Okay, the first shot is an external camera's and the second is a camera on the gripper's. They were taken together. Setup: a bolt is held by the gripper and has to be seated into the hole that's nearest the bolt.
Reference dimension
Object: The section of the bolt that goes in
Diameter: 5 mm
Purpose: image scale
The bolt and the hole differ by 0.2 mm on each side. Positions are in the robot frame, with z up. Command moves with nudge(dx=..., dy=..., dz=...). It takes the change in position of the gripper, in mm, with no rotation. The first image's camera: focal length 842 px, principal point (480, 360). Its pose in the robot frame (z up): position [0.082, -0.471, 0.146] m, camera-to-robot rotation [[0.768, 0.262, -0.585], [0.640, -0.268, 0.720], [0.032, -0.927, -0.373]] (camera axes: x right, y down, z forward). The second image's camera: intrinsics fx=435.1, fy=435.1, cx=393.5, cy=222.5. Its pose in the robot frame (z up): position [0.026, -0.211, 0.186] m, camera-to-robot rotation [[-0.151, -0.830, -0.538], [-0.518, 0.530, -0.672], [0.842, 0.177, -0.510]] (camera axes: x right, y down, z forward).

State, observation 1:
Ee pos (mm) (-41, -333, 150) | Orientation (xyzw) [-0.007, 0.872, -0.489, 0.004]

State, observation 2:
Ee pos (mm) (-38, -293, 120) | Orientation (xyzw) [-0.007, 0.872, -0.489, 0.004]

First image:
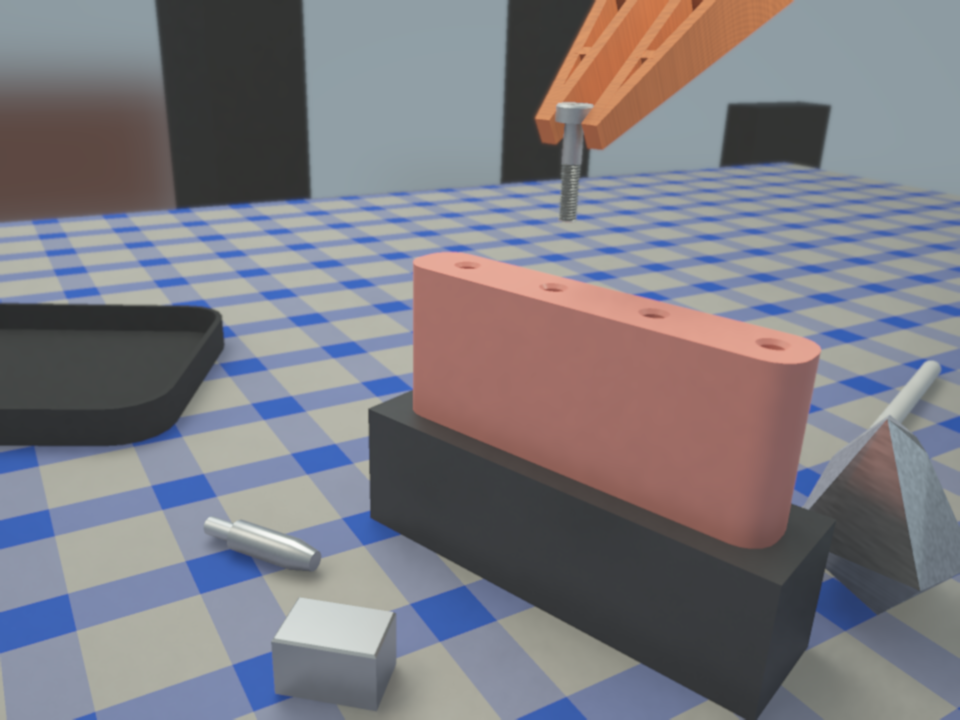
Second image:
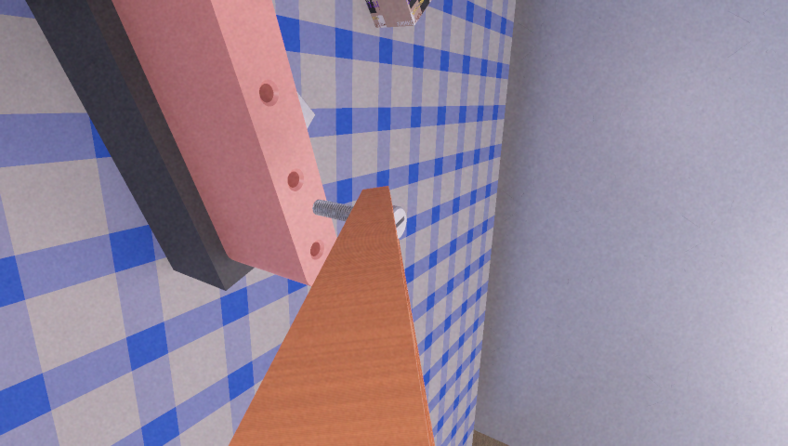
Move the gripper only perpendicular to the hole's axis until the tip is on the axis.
nudge(dx=3, dy=-8, dz=0)
